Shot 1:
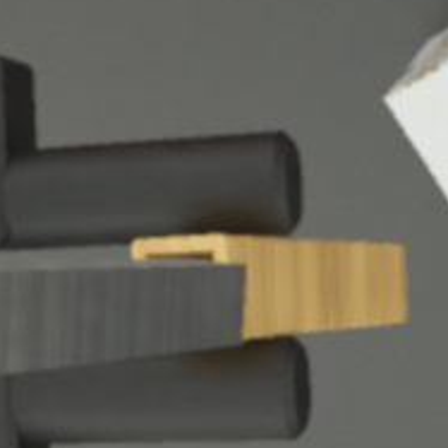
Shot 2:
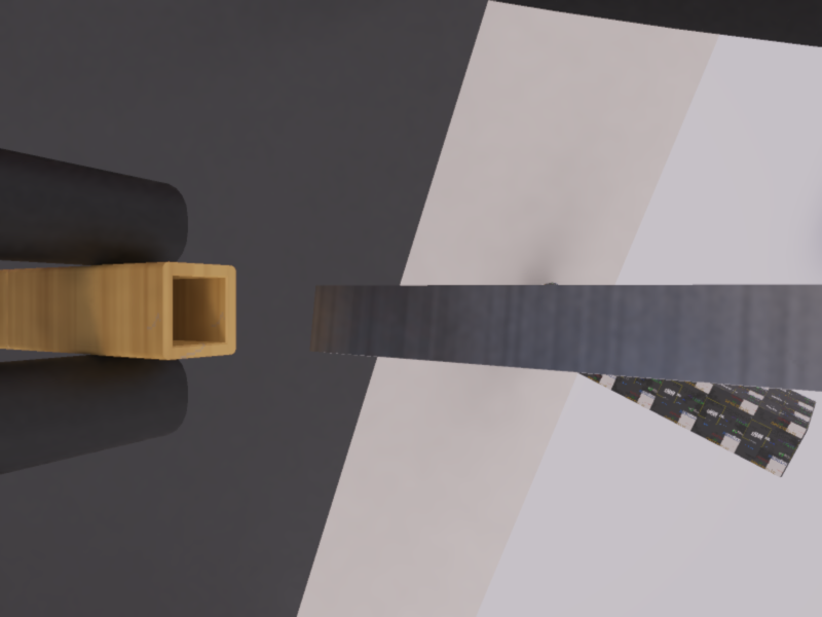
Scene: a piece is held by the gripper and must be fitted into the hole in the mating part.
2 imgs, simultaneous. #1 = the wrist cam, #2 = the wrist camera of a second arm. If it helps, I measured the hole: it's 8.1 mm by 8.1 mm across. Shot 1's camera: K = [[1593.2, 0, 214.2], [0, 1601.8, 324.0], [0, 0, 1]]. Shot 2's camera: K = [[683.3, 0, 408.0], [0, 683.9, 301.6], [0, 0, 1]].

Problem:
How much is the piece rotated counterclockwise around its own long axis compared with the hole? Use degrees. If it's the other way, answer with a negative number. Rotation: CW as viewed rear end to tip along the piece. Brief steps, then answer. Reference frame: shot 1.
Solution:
Across its tip, its midline runs from [208, 340] to [213, 261]
Matched to the hole, that would run from [213, 340] to [209, 260]
So it's rolled about 7° clockwise
Answer: -7
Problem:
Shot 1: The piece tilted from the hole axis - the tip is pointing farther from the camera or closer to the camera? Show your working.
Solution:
If it were straight, the piece would be seen about 24° from end-on
It's seen about 28° from end-on
Its rear end leans 28 - 24 = 4° farther from the camera, so its tip points closer to the camera
Answer: closer
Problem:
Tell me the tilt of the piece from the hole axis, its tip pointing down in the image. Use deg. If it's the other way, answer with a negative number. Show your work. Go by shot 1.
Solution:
Tip at [211, 300]
30 mm back along its center line: [35, 313]
If it were straight, that would be at [62, 307]
The difference has a component of 5.2 px down in the image
At about 12.44 px/mm, that's 5.2 / 12.44 = 0.4 mm
Its rear end leans asin(0.4 / 30) = 1° that way, so its tip points up in the image
Answer: -1
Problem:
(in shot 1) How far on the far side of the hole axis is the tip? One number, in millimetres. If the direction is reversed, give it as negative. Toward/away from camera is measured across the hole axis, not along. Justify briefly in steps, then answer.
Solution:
Shot 1: tip at [211, 300], hole at [180, 289]
Shot 2: tip at [333, 321], hole at [201, 310]
Let g be the gap along the axis, d the offset away from shot 1's camera, and s the offset downward in shot 1
s ≈ 1.2 mm
In shot 1 it looks -3.0 mm out along the axis: 0.42 g + 0.91 d - 0.01 s = -3.0
In shot 2 it looks 15.4 mm out along the axis: 0.66 g - 0.75 d + 0.01 s = 15.4
Solving: g = 12.8 mm, d = -9.2 mm
Answer: -9.2
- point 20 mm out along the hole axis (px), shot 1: [93, 291]
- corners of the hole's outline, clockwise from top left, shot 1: [144, 253], [213, 249], [216, 326], [148, 328]
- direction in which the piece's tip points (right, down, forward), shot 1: [0.47, -0.05, 0.88]
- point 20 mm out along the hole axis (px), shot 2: [333, 311]
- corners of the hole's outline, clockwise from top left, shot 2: [173, 275], [226, 277], [226, 342], [173, 346]
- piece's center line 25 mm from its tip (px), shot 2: [518, 328]
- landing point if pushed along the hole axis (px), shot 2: [256, 319]
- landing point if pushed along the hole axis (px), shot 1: [260, 298]
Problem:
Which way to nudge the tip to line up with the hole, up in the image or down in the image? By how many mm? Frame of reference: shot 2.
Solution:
1.1 mm up
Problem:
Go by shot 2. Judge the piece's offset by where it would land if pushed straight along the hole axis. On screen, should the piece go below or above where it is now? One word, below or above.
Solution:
above
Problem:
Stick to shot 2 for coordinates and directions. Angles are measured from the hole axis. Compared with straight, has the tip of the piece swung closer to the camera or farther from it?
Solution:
farther
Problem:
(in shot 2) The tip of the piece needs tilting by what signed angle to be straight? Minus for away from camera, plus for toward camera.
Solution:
+5°
